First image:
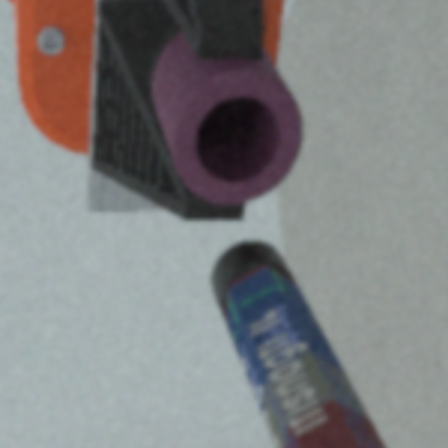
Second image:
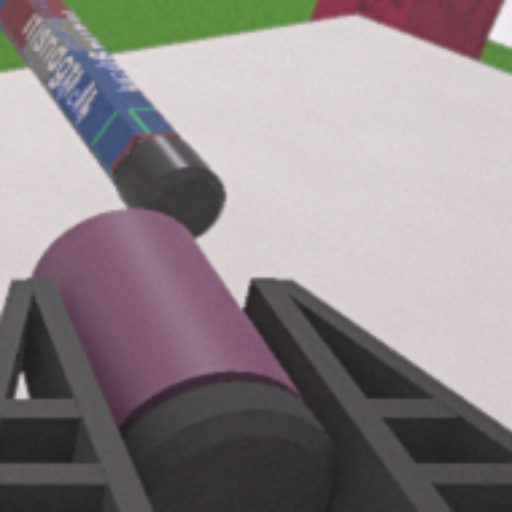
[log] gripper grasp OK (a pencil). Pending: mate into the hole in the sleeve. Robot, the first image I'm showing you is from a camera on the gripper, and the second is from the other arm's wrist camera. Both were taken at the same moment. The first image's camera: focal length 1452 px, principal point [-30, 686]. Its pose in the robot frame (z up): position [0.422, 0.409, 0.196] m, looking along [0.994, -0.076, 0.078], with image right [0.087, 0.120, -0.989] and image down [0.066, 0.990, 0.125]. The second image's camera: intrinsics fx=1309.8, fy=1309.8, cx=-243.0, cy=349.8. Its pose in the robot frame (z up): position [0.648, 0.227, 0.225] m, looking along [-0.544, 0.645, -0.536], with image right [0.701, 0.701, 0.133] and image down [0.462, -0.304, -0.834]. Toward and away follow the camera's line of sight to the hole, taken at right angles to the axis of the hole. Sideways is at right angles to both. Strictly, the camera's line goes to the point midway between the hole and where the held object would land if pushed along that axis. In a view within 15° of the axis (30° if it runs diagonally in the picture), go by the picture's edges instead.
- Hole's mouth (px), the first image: [237, 140]
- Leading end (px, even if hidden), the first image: [247, 274]
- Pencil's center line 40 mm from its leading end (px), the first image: [312, 412]
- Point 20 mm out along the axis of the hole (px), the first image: [262, 194]
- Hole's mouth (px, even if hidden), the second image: [113, 284]
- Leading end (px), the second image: [185, 211]
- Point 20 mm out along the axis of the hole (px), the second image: [60, 186]
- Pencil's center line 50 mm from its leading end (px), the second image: [50, 40]
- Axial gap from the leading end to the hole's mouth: 14.4 mm
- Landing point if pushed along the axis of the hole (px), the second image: [235, 283]
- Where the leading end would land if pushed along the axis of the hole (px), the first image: [231, 232]
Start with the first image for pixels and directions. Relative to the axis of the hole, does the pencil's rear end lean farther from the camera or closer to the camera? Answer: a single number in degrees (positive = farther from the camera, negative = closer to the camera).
-2
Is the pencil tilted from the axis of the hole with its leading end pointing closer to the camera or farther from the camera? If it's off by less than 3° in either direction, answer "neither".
neither
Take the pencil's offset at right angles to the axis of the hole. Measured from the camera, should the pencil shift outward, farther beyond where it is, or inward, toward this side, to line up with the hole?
Inward
